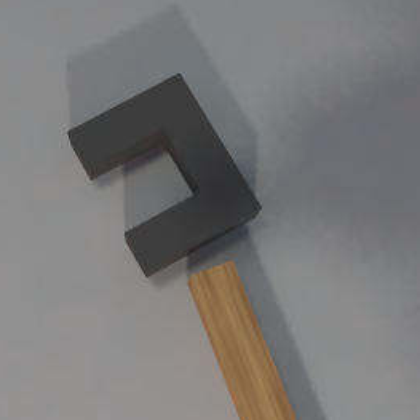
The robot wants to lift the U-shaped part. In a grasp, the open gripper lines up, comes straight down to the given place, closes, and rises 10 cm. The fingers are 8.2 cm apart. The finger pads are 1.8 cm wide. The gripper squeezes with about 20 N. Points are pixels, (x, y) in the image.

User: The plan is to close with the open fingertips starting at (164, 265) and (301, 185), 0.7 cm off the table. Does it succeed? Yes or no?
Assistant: No
